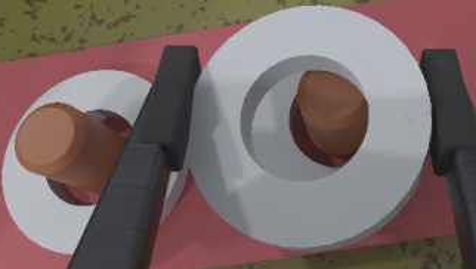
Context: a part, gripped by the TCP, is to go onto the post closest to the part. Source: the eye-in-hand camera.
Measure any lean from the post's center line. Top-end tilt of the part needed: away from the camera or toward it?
The top end needs tilting 4° toward the camera.
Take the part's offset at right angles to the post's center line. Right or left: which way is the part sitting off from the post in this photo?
left
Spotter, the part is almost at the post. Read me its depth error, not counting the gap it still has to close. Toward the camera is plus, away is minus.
+9 mm
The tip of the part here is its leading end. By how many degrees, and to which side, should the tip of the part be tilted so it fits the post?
6° to the left
